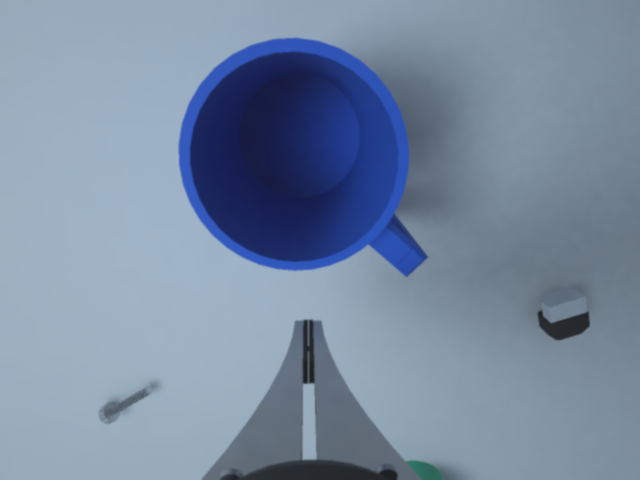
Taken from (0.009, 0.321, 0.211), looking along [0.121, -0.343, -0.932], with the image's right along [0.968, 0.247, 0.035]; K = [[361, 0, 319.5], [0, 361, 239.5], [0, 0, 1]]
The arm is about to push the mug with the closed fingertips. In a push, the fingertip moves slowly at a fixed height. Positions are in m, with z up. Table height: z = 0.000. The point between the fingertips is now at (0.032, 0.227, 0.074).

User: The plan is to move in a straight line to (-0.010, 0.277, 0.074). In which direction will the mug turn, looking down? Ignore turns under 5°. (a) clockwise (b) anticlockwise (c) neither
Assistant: a
